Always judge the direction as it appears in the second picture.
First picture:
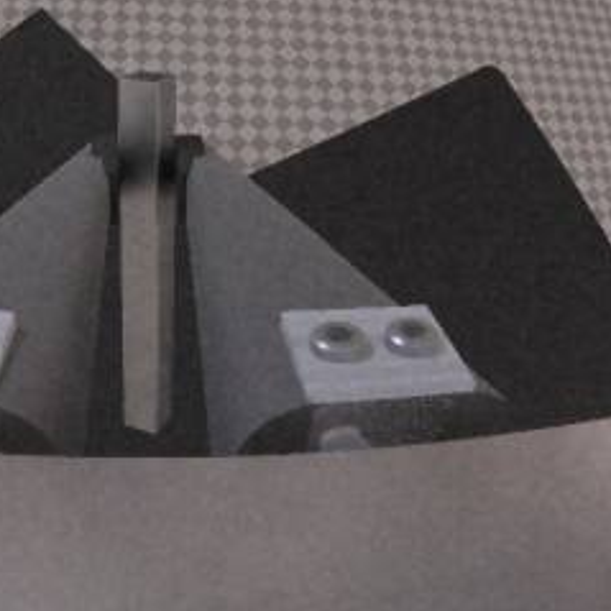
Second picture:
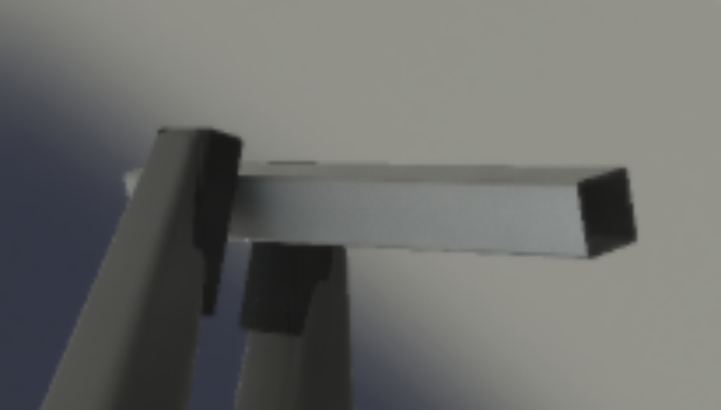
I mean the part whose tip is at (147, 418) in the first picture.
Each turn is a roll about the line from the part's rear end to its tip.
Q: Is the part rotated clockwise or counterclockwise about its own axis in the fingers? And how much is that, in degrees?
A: 26 degrees counterclockwise
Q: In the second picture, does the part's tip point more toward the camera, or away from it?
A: toward
